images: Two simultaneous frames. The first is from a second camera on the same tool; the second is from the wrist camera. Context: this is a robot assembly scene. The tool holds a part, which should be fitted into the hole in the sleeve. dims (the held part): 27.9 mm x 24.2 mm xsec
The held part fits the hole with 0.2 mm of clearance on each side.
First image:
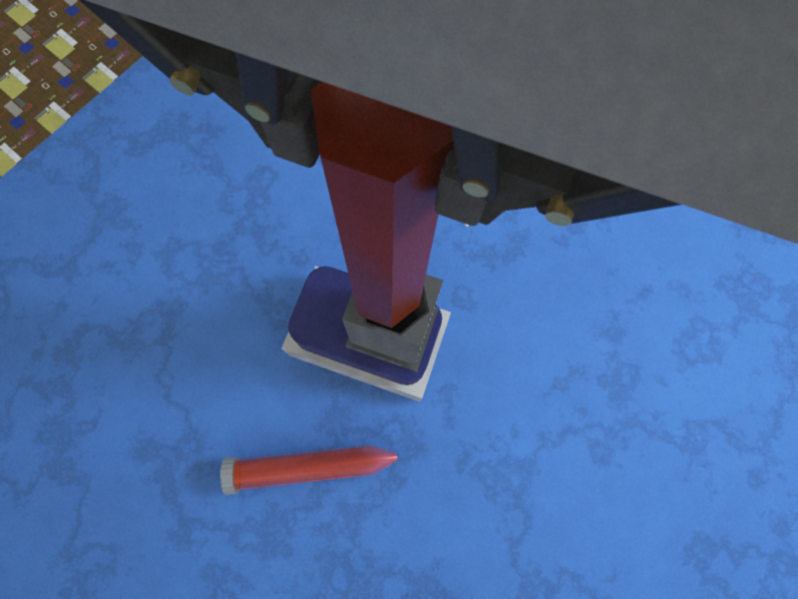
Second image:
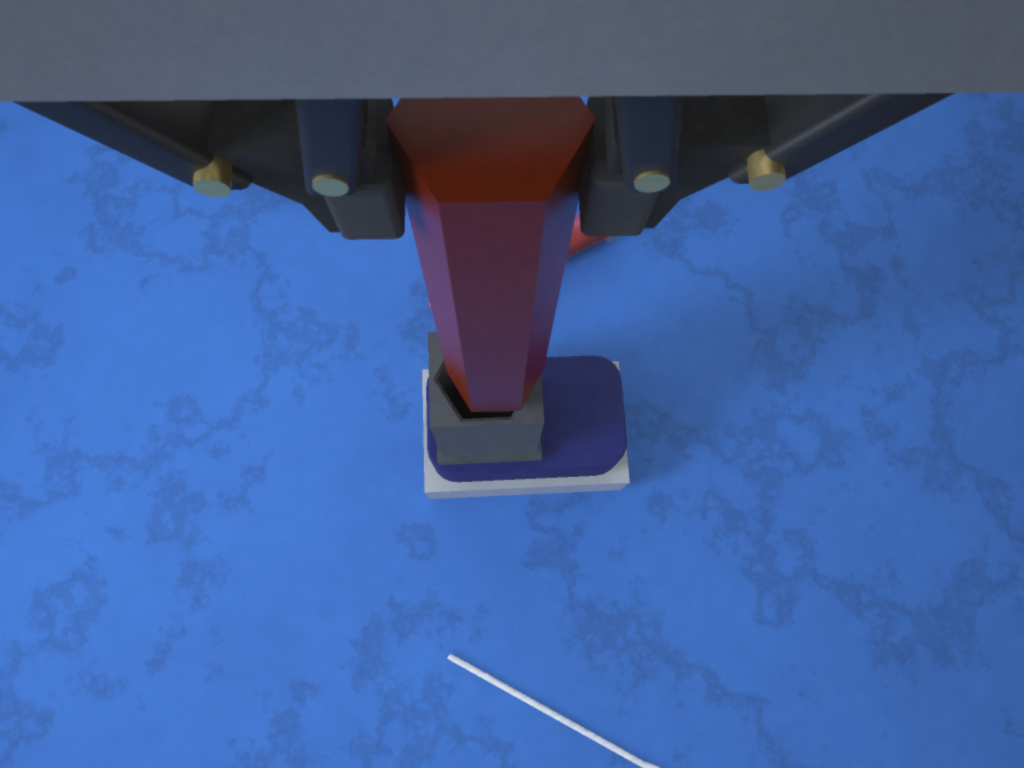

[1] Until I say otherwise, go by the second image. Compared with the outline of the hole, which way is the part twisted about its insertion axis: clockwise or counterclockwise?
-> It's twisted clockwise.
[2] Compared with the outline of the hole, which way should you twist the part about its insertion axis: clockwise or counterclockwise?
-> Twist it counterclockwise.
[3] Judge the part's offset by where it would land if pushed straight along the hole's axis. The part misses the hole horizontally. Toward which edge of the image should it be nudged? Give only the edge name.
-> left
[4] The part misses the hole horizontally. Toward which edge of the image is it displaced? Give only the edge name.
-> right
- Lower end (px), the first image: [386, 293]
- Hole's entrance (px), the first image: [393, 299]
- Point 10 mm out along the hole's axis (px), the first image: [393, 292]
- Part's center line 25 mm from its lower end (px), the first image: [385, 274]
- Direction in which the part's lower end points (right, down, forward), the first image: [-0.02, 0.26, 0.97]
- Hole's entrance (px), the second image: [485, 376]
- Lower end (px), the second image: [495, 370]
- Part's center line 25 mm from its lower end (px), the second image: [494, 343]
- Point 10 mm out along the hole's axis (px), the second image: [484, 367]
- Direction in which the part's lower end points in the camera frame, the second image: [-0.02, 0.26, 0.97]
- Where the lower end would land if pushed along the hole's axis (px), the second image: [495, 375]
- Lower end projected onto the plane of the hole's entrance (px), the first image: [386, 297]
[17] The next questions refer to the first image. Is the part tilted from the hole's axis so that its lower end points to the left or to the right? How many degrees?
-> 0°
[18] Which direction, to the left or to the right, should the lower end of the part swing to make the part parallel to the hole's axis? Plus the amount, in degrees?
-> 0°
